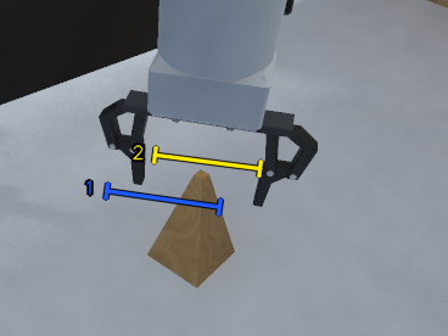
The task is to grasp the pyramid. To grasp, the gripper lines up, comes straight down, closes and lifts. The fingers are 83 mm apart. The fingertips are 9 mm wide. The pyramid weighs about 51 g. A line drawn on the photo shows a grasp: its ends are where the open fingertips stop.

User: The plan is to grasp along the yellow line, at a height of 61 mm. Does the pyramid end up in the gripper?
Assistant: No.
